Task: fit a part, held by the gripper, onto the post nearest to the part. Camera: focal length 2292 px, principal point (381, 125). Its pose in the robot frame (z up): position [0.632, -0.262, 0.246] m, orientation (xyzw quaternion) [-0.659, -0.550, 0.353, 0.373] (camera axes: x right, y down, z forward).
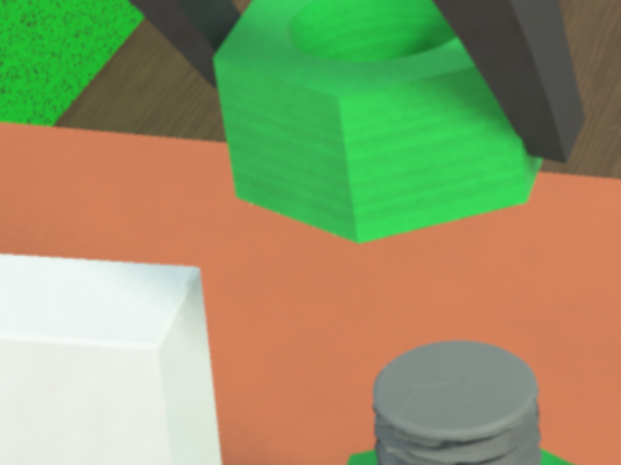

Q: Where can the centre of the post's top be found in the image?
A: (454, 383)
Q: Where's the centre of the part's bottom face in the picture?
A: (398, 160)
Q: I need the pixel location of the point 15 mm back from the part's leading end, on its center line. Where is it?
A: (386, 58)
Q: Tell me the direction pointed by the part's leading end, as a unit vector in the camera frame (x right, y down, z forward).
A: [0.11, 0.89, 0.44]
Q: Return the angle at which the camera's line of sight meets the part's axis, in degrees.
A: 63
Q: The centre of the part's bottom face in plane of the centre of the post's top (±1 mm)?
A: No
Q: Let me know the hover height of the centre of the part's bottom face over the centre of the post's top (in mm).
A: 36
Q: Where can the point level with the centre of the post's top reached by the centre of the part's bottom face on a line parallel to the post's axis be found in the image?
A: (412, 386)
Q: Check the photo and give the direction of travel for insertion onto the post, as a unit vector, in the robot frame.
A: [0.00, 0.00, -1.00]
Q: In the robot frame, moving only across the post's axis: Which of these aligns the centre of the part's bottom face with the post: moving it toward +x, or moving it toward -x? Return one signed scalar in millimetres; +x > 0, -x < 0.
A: +1
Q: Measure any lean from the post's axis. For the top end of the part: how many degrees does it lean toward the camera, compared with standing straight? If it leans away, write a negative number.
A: -2°
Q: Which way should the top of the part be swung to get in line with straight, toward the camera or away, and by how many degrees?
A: Toward the camera, 2°
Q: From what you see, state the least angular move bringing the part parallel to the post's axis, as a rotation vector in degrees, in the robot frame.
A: [-3, 2, 0]
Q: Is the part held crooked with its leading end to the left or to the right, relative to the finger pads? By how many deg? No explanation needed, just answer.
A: 4° right
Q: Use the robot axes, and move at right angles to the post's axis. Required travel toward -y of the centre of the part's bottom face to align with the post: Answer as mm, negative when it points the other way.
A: -6
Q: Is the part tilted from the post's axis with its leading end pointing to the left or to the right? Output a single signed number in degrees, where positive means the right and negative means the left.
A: +3
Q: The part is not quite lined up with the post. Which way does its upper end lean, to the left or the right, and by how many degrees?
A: To the left, 3°
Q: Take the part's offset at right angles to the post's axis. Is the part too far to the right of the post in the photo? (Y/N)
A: N
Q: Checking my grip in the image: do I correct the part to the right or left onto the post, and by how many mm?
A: Right, 6 mm
